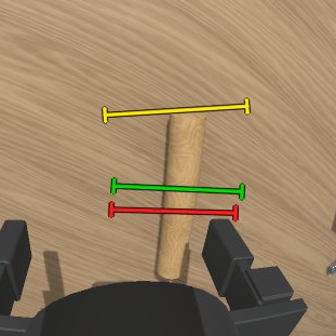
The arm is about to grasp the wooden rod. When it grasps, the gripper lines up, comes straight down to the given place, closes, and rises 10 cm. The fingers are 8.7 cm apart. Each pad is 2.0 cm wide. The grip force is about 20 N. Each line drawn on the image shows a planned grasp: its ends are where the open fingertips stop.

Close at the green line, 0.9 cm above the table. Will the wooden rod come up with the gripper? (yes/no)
yes
